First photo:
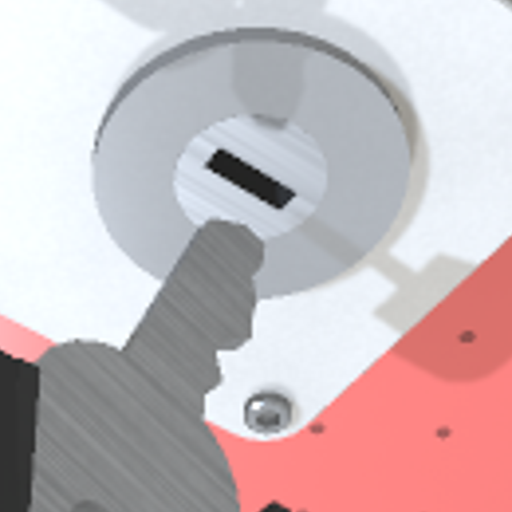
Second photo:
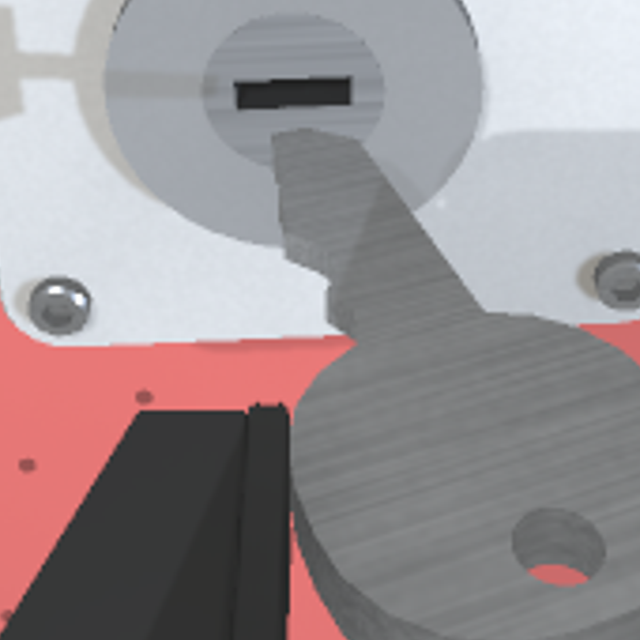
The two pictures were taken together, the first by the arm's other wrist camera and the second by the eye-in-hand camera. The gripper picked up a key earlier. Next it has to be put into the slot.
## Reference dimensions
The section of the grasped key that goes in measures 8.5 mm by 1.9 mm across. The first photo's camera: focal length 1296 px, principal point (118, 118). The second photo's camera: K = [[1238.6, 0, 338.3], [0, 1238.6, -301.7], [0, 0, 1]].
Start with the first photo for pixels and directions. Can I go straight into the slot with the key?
No. Swing the key's tail end 19.5 degrees right and 9.1 degrees away from the camera, pivoting on its tip. Roll it 3.2 degrees counterclockwise, as seen from its tail end. Move the key 0.9 mm right and 0.9 mm towards the camera. Then slide it straight in.
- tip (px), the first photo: (248, 239)
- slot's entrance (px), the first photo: (250, 179)
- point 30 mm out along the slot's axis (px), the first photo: (282, 410)
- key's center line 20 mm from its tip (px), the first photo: (176, 369)
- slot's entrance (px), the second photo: (293, 93)
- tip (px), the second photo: (288, 142)
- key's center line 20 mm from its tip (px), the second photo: (392, 309)
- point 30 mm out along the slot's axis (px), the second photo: (274, 419)
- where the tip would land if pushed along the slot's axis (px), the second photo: (292, 78)
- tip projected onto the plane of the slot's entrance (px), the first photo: (241, 188)
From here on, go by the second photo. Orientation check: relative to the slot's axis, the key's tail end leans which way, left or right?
right
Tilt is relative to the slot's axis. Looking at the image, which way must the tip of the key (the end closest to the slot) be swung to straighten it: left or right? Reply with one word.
right
